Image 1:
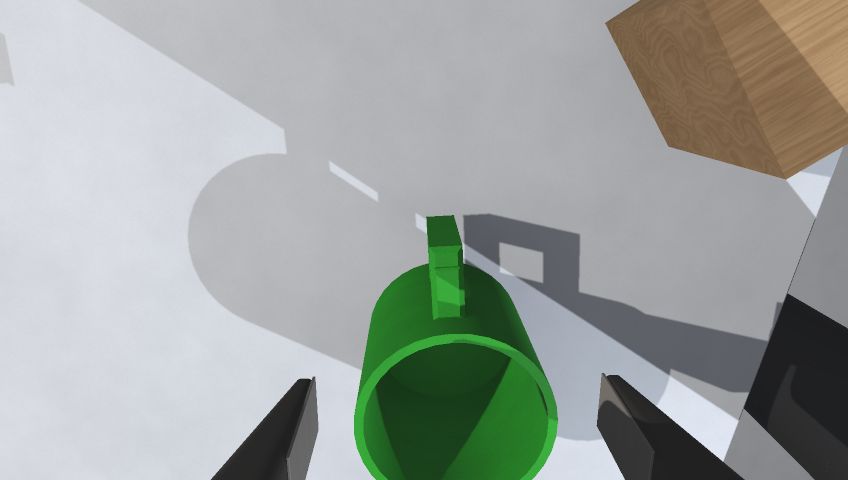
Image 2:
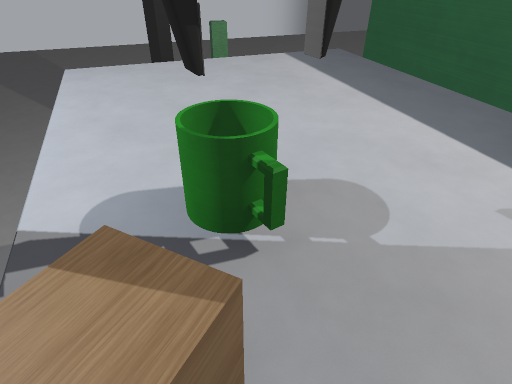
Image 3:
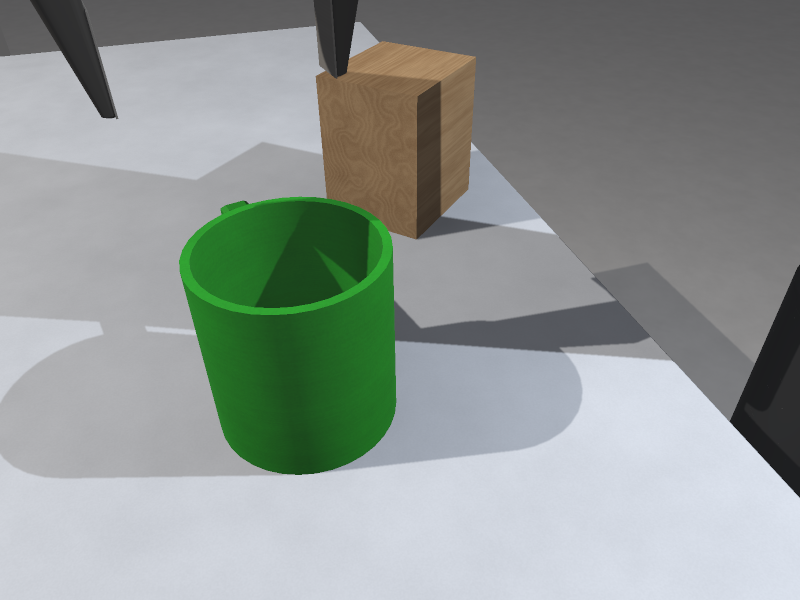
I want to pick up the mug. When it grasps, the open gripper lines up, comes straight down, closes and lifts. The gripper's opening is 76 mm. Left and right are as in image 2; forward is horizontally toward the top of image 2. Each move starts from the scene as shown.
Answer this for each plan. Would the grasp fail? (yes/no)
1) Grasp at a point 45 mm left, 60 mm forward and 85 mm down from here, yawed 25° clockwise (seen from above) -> yes
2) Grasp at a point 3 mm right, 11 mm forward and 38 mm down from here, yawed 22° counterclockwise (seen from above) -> yes
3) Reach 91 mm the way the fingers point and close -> no
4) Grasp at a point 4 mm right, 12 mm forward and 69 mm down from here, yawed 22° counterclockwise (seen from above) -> no
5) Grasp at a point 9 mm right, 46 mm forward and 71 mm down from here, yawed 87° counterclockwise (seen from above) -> yes
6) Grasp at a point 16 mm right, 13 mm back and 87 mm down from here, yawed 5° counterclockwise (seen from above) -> no
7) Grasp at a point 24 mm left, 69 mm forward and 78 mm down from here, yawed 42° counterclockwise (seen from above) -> no
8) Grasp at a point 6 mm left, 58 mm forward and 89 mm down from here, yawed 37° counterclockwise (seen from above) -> no
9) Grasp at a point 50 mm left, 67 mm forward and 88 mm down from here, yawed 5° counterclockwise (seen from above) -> yes
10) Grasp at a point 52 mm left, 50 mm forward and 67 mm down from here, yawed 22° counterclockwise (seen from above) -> yes
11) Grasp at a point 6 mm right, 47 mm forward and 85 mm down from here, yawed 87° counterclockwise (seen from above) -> yes
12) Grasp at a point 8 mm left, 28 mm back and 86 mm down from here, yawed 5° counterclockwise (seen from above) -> no
